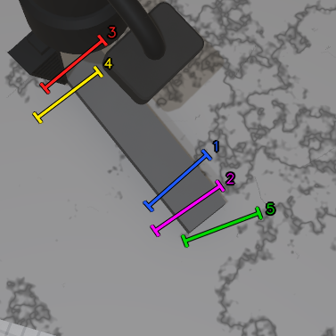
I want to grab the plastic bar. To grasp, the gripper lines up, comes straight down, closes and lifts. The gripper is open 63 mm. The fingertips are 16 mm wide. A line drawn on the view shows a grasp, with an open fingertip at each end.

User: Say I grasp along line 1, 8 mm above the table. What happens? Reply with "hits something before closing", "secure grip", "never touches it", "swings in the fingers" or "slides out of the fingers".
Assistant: secure grip
